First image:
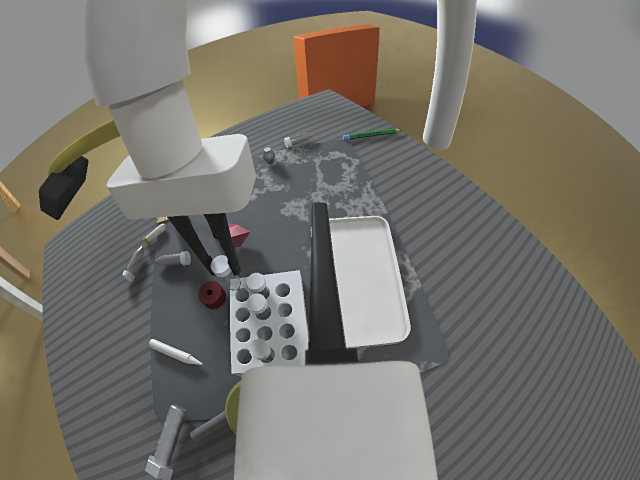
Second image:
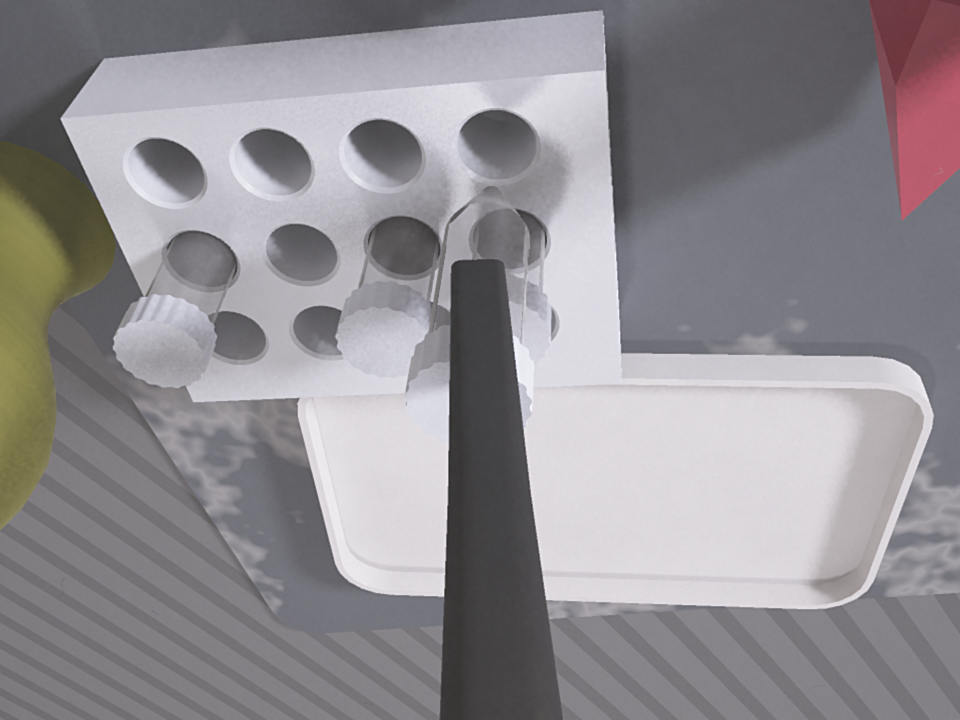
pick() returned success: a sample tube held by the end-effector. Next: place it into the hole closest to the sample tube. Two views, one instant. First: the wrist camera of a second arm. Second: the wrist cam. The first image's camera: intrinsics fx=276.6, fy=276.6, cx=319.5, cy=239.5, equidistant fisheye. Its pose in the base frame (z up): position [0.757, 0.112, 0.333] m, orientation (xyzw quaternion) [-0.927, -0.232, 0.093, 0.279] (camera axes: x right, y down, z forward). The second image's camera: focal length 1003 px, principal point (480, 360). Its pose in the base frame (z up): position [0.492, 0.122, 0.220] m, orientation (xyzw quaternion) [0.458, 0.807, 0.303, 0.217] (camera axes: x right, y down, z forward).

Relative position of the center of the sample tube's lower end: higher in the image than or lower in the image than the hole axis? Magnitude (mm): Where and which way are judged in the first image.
0 mm
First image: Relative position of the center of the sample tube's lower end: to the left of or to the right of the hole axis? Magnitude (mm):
0 mm
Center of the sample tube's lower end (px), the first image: (237, 289)
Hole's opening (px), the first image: (242, 295)
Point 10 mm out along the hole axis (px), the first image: (239, 292)
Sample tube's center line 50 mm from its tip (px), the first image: (223, 269)
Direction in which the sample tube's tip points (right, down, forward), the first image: [0.04, 0.56, 0.83]
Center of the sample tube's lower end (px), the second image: (491, 194)
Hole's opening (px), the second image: (496, 147)
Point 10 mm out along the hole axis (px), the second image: (493, 173)
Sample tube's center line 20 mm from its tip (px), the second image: (485, 253)
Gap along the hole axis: 18 mm
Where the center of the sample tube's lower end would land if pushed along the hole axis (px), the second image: (497, 147)
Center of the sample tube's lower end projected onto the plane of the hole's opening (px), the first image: (242, 295)
